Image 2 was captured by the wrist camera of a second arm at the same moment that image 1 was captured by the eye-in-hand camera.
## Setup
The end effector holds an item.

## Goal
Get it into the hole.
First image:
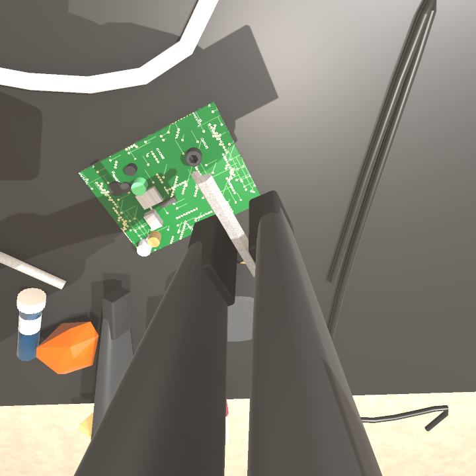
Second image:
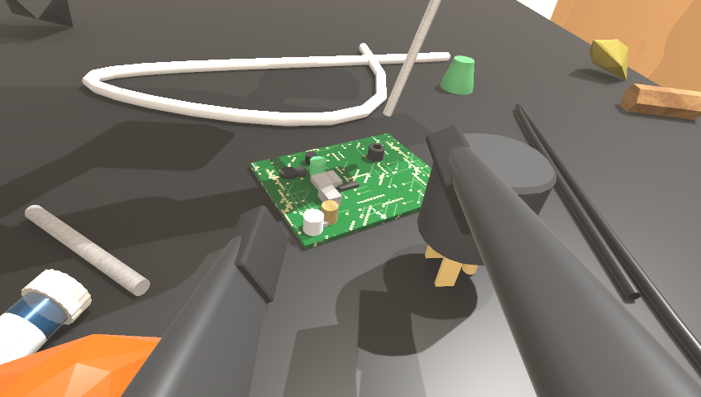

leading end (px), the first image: (195, 174)
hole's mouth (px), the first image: (193, 159)
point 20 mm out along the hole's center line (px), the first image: (190, 175)
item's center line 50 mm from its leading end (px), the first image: (226, 222)
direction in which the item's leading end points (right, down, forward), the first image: [-0.30, -0.44, 0.85]
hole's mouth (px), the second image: (377, 146)
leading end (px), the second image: (386, 114)
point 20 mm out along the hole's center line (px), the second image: (383, 106)
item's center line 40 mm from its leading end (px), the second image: (427, 20)
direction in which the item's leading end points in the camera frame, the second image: [-0.33, 0.78, 0.53]
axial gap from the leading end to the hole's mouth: 16.9 mm
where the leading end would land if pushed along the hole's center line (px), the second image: (381, 148)
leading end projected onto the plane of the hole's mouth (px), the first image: (197, 161)

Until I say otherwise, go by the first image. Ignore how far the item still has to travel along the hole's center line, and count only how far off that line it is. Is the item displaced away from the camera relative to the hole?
Yes

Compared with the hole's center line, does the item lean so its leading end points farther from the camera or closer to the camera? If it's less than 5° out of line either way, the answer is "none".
farther

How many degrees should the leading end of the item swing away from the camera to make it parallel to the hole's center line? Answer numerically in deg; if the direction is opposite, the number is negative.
-7

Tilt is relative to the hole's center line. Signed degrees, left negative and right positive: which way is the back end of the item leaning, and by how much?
+13°

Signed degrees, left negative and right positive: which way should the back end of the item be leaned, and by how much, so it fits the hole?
-13°

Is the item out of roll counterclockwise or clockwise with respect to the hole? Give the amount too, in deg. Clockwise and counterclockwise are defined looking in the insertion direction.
Hard to tell from this view: somewhere between 17° clockwise and 12° counterclockwise. I'd look again from closer, or from another side.
